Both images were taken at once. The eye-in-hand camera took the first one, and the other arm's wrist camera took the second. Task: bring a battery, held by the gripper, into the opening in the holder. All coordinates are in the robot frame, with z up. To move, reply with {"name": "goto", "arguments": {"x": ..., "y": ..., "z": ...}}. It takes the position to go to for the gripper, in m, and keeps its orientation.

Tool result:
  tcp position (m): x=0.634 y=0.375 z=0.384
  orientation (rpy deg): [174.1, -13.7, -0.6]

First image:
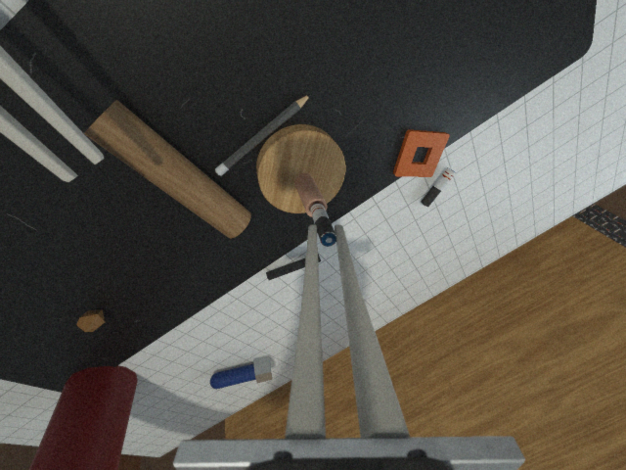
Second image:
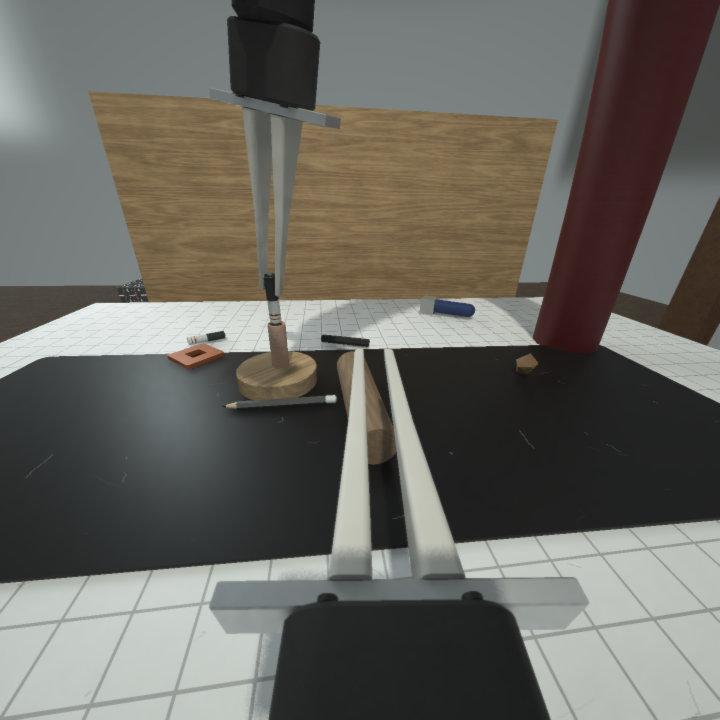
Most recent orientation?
[174.1, -13.7, -0.6]

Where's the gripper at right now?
x=0.634 y=0.375 z=0.384
